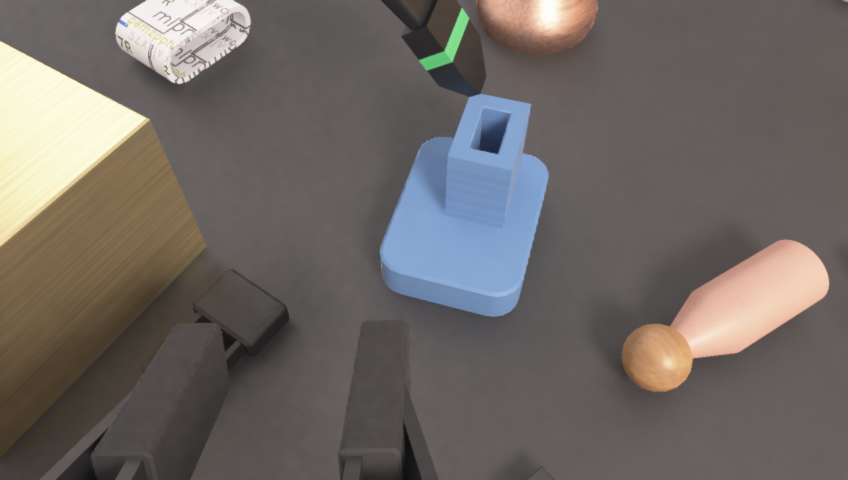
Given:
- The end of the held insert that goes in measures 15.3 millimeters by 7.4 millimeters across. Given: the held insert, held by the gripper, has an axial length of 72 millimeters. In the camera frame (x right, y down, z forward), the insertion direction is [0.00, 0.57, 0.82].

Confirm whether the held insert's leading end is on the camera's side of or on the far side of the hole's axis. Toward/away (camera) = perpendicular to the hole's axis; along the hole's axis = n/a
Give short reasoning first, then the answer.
Tip at [478, 86], hole at [490, 129]
Gap along the axis ≈ 16.4 mm
Pushed straight in, it lands at [474, 132]
Its miss has a component of 4.8 px towards the camera
Scale that way ≈ 2.72 px/mm
Offset = 4.8 / 2.72 = 1.8 mm
So: Camera's side

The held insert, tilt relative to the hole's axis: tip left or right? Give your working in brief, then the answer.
Tip at [478, 86]
20 mm back along its center line: [434, 25]
If it were straight, that would be at [484, 19]
The difference has a component of 49.5 px left
At about 4.38 px/mm, that's 49.5 / 4.38 = 11.3 mm
Its tail end leans asin(11.3 / 20) = 34° that way, so its tip points right
So: Right

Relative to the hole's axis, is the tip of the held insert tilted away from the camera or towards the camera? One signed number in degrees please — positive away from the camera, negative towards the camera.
-4

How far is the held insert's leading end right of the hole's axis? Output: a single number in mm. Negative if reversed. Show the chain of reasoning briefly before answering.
Tip at [478, 86], hole at [490, 129]
Gap along the axis ≈ 16.4 mm
Pushed straight in, it lands at [474, 132]
Its miss has a component of 16.0 px left
Scale that way ≈ 3.74 px/mm
Offset = 16.0 / 3.74 = 4.3 mm
So: -4.3

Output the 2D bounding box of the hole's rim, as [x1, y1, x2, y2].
[469, 106, 510, 153]

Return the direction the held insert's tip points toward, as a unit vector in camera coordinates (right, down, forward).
[0.55, 0.58, 0.60]

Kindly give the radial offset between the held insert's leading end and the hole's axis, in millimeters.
4.6 mm
